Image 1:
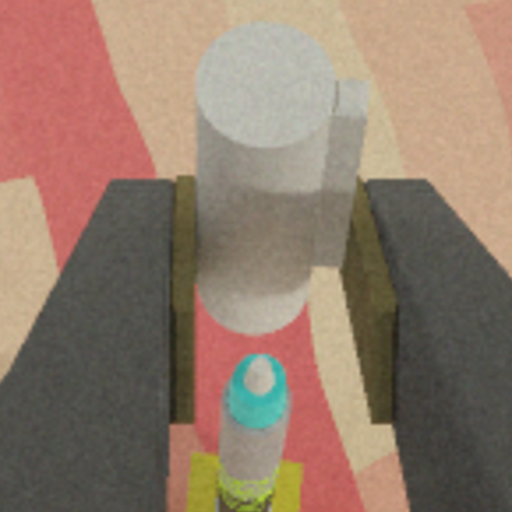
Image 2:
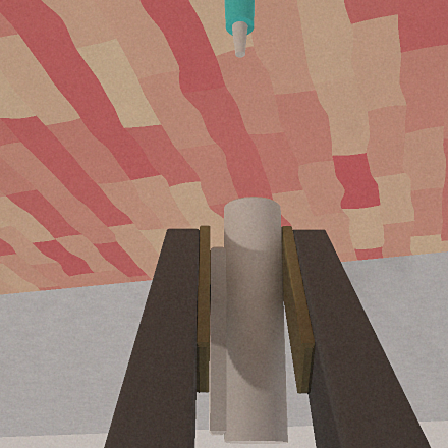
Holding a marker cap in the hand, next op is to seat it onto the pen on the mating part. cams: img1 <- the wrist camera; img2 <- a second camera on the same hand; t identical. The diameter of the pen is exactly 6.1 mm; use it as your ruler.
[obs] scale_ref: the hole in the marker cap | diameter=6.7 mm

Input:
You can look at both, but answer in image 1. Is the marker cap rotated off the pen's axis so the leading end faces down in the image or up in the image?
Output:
Down

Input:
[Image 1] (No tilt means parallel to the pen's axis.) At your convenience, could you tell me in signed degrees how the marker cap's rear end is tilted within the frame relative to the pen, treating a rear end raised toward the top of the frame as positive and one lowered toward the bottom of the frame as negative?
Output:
+6°
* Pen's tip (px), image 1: [261, 365]
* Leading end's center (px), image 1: [253, 281]
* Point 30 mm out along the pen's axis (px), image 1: [270, 288]
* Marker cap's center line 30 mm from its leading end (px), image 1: [262, 132]
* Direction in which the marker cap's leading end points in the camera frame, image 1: [0.00, 0.51, 0.86]
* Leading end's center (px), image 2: [252, 206]
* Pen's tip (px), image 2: [240, 54]
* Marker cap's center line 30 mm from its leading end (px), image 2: [255, 388]
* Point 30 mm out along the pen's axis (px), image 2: [242, 194]
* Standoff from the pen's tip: 32.3 mm
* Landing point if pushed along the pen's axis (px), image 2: [248, 54]
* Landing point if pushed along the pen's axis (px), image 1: [245, 365]

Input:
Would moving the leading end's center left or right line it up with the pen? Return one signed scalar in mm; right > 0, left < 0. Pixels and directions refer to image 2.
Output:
-1.5

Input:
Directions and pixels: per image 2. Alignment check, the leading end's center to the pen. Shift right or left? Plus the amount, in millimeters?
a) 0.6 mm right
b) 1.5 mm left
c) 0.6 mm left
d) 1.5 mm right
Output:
b
